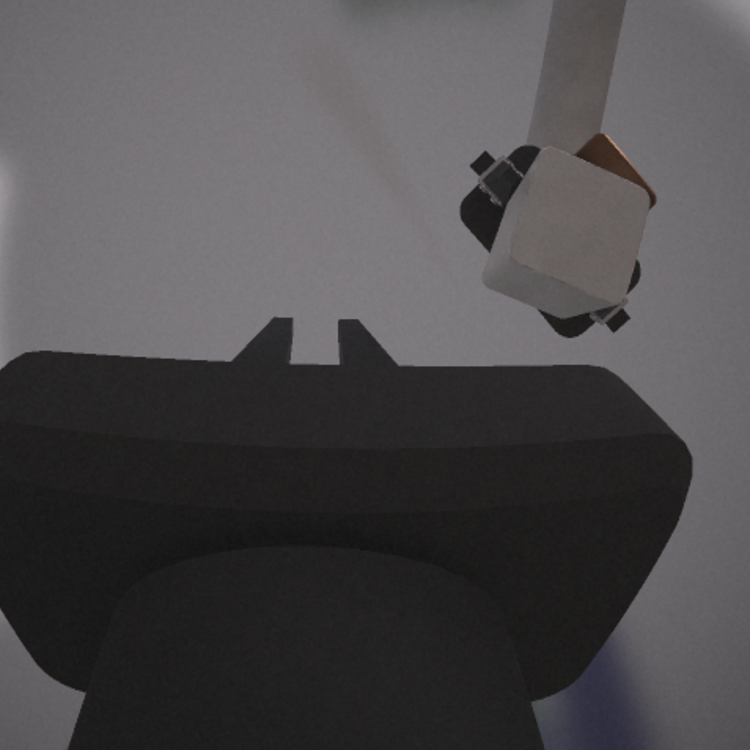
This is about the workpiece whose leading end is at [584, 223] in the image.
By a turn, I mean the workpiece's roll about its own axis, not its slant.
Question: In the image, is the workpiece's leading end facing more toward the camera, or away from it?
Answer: toward

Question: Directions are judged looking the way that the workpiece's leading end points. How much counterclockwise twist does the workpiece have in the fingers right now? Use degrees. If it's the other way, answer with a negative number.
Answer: -28

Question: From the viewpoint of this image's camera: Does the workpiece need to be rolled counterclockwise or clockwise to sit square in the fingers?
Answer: clockwise
